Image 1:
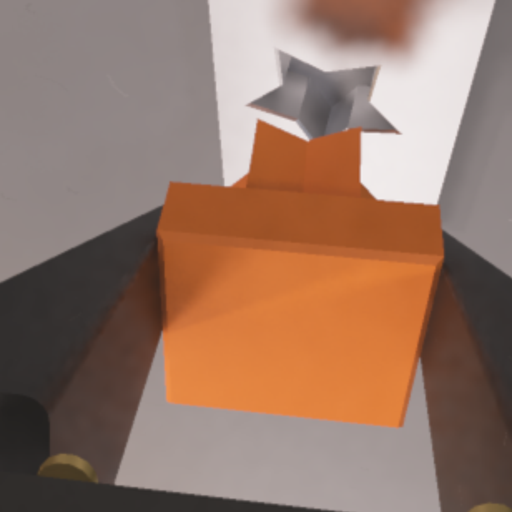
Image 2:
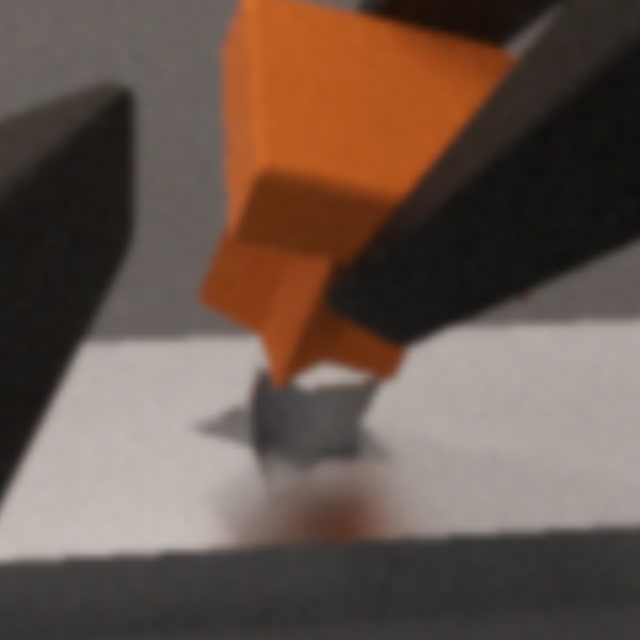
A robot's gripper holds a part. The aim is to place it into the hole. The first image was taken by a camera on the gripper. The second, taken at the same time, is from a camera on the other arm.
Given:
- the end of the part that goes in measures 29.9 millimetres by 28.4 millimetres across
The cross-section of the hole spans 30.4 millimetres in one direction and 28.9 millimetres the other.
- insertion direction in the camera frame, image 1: [0.27, -0.82, 0.50]
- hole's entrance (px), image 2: (300, 422)

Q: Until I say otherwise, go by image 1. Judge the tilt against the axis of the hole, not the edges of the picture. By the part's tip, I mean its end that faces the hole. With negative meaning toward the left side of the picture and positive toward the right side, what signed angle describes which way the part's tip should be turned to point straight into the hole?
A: +6°
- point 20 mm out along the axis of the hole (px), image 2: (302, 309)

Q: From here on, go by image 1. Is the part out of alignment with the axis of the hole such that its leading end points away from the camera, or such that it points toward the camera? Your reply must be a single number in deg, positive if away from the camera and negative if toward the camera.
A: 18

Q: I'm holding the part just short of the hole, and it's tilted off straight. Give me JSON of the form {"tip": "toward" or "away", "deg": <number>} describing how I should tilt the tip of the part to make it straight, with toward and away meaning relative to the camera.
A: {"tip": "toward", "deg": 18}
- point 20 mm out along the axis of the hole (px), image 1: (301, 185)
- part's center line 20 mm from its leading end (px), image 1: (297, 249)
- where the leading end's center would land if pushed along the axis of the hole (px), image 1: (324, 103)
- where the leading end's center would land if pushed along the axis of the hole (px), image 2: (301, 422)
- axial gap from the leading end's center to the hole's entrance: 17.7 mm

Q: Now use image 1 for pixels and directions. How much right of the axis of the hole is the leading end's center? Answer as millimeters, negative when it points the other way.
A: 0.1
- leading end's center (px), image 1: (304, 175)
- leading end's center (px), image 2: (302, 323)
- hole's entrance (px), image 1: (323, 103)
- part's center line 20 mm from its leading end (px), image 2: (348, 219)
